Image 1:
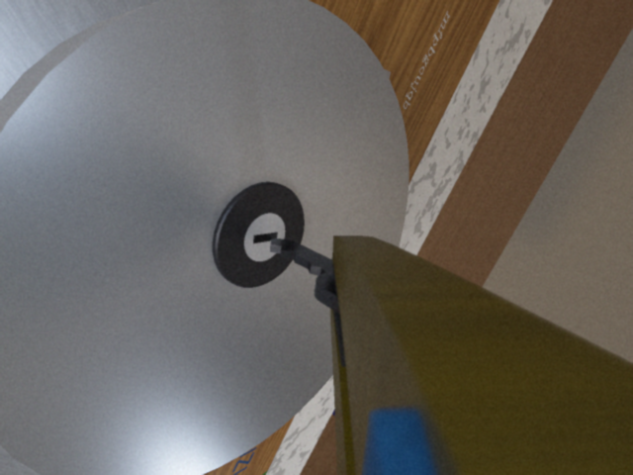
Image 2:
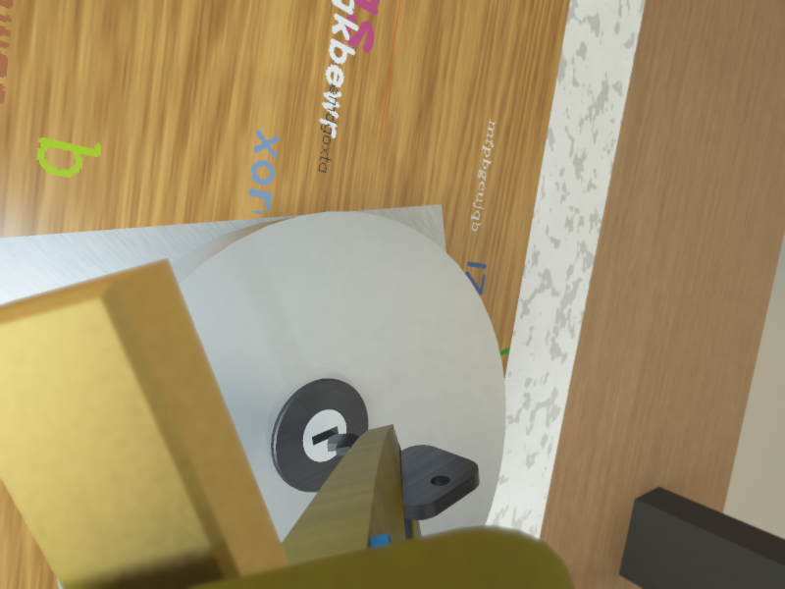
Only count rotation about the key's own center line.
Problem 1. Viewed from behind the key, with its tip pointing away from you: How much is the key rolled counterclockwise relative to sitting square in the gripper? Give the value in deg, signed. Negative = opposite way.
-11
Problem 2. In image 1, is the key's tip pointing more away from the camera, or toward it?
away
